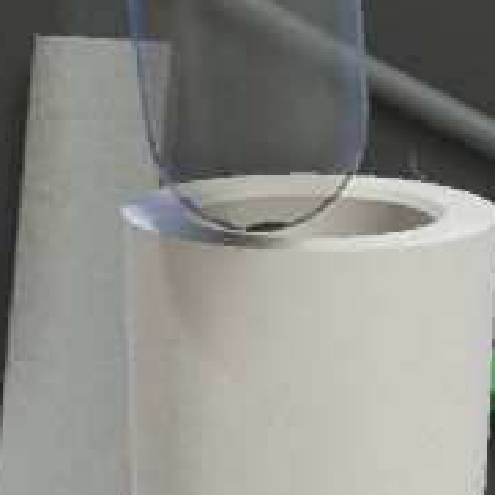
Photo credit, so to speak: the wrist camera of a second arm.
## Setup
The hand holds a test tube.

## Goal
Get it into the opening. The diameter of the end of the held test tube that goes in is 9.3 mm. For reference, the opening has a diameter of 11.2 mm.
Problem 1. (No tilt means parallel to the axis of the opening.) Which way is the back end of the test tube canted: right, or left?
It's canted left.
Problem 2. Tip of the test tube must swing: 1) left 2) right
1
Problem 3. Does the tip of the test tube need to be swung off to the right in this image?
No.
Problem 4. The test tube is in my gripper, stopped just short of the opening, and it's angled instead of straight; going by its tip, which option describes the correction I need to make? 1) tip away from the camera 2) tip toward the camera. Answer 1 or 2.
2
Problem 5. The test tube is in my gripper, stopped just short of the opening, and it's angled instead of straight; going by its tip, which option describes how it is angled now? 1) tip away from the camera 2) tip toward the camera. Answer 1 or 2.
1
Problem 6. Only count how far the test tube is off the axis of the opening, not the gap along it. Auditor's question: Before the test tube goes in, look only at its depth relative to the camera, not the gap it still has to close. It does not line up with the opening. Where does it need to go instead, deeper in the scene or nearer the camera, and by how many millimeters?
Deeper in the scene, 5.2 mm
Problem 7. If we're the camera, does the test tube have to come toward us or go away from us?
away from us
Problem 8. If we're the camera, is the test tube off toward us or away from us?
toward us
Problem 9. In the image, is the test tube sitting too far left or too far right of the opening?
Left
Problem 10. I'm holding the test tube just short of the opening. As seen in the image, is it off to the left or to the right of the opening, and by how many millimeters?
To the left, 1.9 mm
